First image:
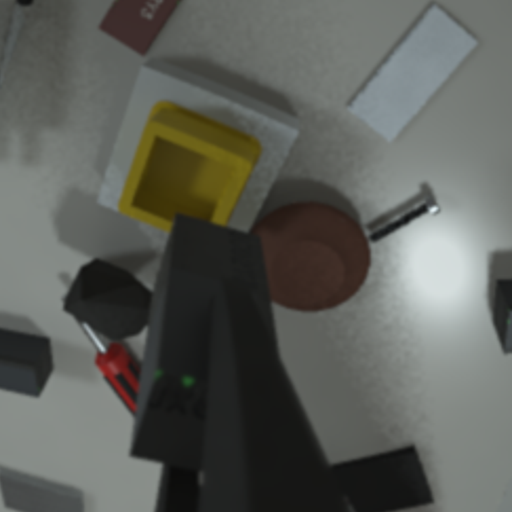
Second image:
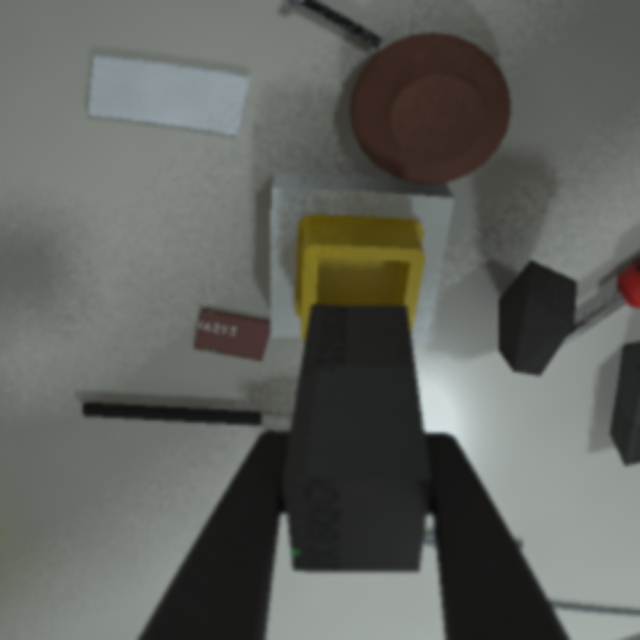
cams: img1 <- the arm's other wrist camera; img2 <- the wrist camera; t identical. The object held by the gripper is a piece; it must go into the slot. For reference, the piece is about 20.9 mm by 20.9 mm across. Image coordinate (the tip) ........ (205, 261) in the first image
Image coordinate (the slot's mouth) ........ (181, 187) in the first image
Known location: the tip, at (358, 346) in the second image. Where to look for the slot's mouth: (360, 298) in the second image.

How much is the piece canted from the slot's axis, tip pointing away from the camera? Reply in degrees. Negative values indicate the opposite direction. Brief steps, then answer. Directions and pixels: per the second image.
Tip at (358, 346)
50 mm back along its center line: (356, 504)
If it were straight, that would be at (382, 531)
The difference has a component of 26.7 px toward the camera
At about 3.57 px/mm, that's 26.7 / 3.57 = 7.5 mm
Its rear end leans asin(7.5 / 50) = 9° that way, so its tip points away from the camera
=> 9
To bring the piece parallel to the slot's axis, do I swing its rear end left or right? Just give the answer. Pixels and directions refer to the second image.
right
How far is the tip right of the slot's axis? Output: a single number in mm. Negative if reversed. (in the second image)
-2.3
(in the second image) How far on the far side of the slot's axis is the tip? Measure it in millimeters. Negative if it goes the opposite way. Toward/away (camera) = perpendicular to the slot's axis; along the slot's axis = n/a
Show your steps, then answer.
The second image: tip at (358, 346), slot at (360, 298)
The first image: tip at (205, 261), slot at (181, 187)
Let g be the gap along the axis, d the offset away from the second image's camera, and s the offset to the right in the second image
s ≈ -2.3 mm
In the second image it looks 10.7 mm out along the axis: 0.55 g + 0.83 d + 0.01 s = 10.7
In the first image it looks 13.2 mm across the axis (right is positive): -0.96 d + 0.27 s = 13.2
Solving: g = 41.2 mm, d = -14.4 mm
=> -14.4
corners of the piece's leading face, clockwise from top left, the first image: (175, 212), (260, 236), (232, 305), (153, 285)
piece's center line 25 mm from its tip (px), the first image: (205, 321)
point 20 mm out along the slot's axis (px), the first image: (166, 216)
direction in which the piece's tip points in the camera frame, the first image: [0.01, -0.60, 0.80]
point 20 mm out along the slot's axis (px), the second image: (367, 338)
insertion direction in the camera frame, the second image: [-0.08, -0.70, 0.71]
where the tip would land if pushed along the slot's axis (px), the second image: (346, 257)
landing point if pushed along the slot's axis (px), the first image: (227, 190)
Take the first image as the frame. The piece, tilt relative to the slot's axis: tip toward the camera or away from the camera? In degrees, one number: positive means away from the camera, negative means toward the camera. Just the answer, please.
5
